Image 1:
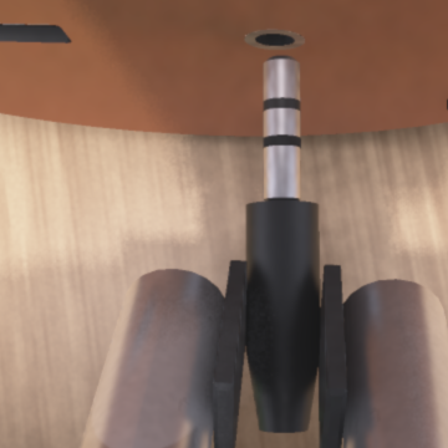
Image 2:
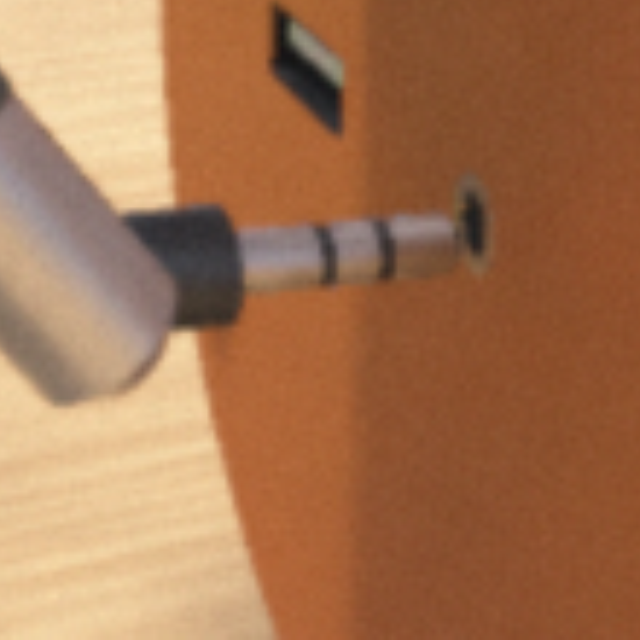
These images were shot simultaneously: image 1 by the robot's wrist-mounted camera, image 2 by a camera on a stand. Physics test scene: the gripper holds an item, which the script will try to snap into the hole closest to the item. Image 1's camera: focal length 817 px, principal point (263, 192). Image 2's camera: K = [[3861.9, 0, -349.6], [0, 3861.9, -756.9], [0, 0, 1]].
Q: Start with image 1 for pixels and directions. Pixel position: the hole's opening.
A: (274, 39)

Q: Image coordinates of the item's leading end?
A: (281, 59)

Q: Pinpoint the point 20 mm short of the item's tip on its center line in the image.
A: (282, 270)

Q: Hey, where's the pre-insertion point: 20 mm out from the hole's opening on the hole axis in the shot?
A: (267, 251)

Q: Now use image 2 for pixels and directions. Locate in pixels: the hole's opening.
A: (474, 223)

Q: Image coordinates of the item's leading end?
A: (451, 243)

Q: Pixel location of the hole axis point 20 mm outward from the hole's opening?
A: (139, 248)

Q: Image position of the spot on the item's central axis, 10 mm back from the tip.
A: (287, 258)

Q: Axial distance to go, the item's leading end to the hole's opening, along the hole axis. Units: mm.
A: 1.6 mm

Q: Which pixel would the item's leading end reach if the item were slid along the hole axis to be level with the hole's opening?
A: (478, 241)

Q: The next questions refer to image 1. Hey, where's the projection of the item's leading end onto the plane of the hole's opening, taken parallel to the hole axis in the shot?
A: (281, 42)

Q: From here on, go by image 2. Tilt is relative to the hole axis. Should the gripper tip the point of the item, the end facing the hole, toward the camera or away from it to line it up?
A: Toward the camera

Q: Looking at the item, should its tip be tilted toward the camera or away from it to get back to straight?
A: toward

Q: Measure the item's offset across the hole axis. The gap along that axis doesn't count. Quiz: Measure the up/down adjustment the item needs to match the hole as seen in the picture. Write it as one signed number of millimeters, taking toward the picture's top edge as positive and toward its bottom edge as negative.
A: +1.0 mm

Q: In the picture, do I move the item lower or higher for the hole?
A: Move it higher in the picture.
